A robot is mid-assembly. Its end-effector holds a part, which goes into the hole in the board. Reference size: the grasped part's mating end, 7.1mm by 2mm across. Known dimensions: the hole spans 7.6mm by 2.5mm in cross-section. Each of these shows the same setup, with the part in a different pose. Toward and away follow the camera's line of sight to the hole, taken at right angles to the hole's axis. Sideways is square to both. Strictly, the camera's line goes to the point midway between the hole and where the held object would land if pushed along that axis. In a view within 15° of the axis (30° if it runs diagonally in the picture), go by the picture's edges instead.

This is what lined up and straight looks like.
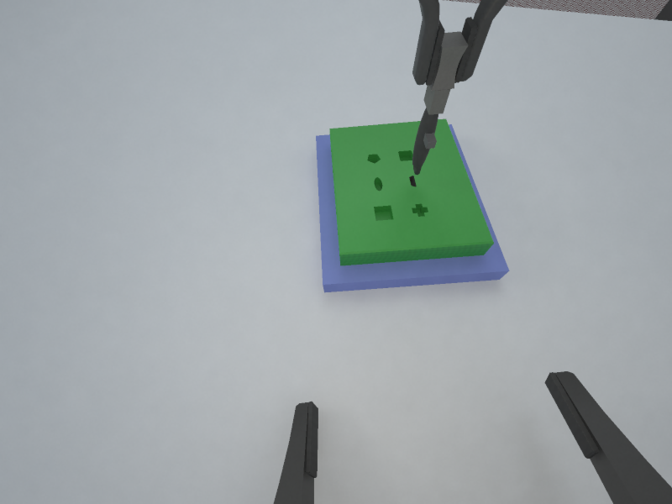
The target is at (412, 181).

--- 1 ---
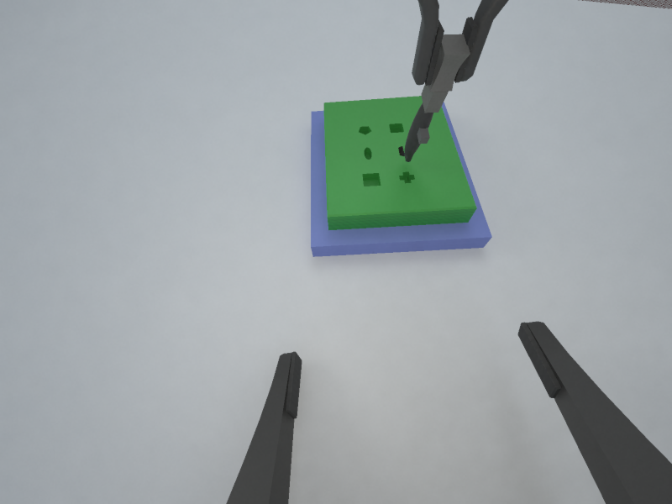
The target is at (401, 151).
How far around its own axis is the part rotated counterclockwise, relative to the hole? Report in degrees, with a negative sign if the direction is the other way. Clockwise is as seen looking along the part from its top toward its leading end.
1.4
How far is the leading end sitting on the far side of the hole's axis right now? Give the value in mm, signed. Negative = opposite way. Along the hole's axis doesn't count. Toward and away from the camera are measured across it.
-7.7
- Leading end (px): (406, 158)
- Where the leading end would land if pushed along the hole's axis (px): (405, 162)
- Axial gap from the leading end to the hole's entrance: 3.2 mm

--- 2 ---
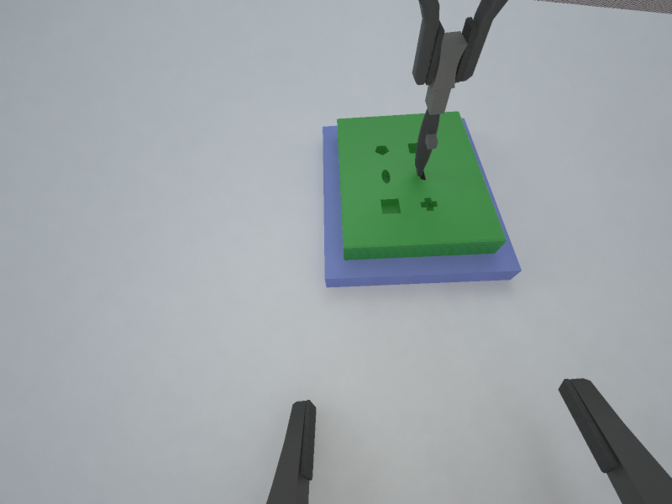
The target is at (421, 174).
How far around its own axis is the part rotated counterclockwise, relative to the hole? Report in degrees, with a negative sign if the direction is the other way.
0.6
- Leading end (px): (418, 173)
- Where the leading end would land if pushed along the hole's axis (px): (417, 174)
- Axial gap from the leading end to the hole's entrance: 0.8 mm

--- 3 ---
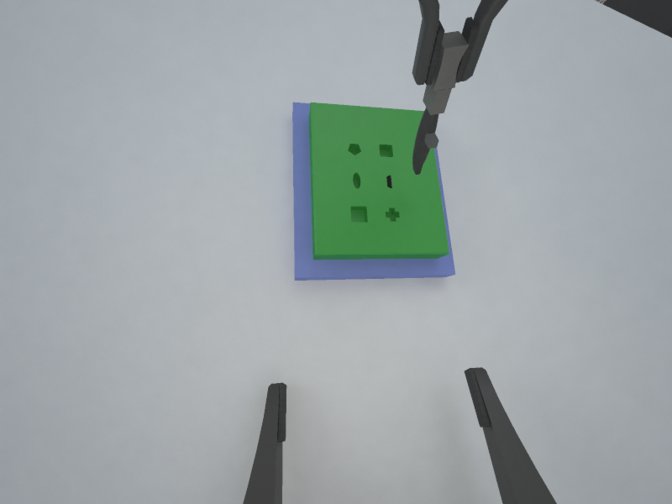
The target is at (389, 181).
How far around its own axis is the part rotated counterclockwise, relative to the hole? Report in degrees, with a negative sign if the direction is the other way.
6.2
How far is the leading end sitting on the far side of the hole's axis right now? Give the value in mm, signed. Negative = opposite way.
5.6
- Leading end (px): (415, 171)
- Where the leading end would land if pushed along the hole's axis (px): (405, 182)
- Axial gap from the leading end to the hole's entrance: 11.9 mm

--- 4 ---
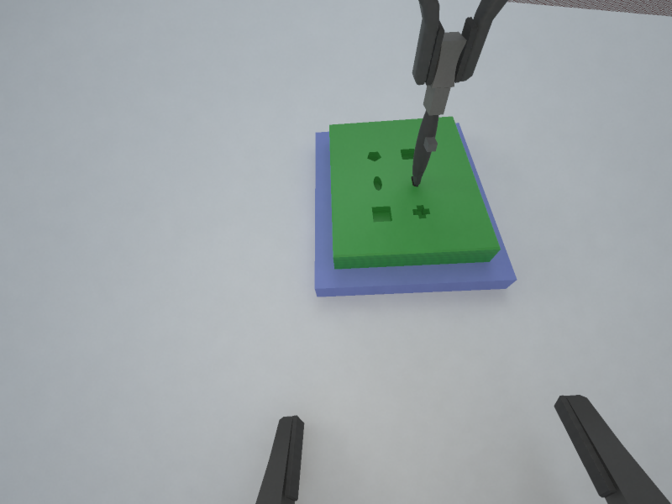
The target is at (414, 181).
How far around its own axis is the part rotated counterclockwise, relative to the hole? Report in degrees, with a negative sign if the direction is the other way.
1.9
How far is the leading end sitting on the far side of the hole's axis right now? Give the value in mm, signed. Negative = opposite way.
-1.4
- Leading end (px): (415, 182)
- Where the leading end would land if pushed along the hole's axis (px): (415, 183)
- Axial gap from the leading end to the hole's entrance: 0.6 mm

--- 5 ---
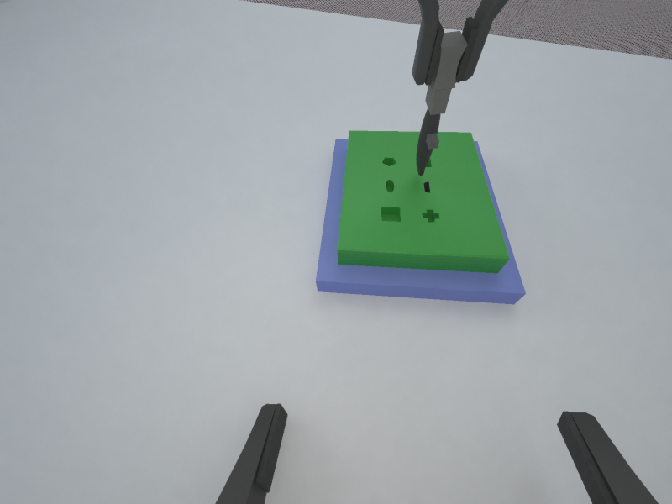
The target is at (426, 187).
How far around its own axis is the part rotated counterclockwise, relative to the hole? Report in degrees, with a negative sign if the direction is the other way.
8.3
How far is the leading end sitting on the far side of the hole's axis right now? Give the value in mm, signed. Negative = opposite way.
6.1
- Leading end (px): (419, 172)
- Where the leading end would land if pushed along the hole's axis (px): (418, 176)
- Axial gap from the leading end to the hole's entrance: 2.8 mm

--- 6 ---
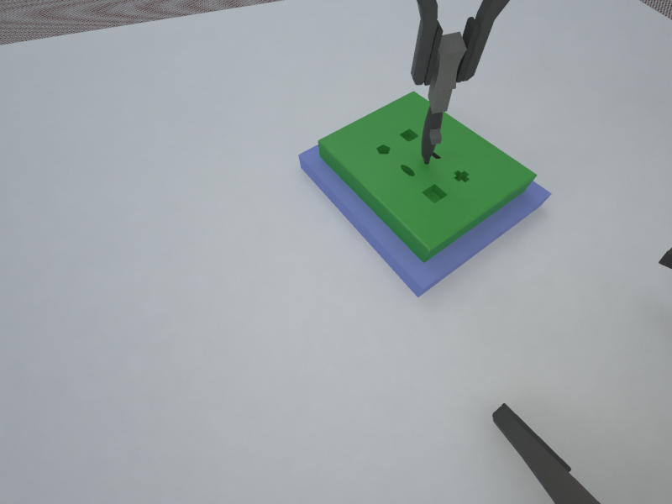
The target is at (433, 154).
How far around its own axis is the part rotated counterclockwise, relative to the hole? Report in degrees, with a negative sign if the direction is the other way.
-31.5
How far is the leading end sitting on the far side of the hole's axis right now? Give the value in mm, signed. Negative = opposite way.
-5.9
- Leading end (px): (425, 160)
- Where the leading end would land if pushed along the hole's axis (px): (424, 161)
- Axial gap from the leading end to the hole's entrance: 0.5 mm

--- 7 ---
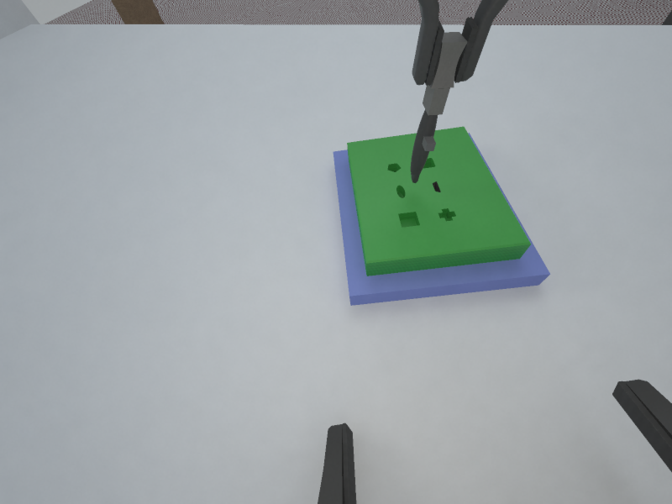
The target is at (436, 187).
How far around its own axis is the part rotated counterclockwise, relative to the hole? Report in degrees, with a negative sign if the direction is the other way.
-1.0
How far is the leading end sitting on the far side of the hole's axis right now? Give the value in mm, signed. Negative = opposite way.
-4.8
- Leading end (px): (413, 179)
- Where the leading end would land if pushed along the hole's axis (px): (411, 190)
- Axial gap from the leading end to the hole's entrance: 7.0 mm
